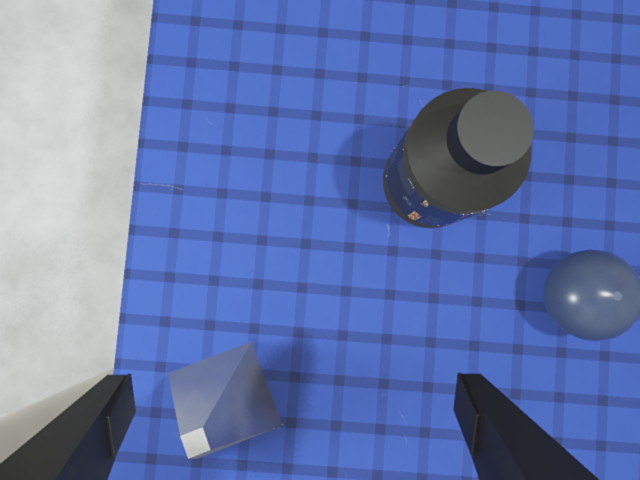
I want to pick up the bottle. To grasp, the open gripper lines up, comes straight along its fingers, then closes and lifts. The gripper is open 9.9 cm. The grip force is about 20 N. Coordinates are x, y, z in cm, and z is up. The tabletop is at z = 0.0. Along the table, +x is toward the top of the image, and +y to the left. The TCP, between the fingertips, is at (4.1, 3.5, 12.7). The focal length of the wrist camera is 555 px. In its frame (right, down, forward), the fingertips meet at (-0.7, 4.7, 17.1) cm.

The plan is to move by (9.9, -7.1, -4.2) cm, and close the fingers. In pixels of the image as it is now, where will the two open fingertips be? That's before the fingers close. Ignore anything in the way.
(353, 119) and (597, 121)

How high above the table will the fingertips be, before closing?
8.5 cm

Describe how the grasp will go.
It's held firmly, and lifts cleanly.

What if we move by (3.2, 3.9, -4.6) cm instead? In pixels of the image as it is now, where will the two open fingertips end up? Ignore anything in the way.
(70, 286) and (323, 286)

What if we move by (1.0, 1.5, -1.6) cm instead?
(103, 352) and (397, 351)
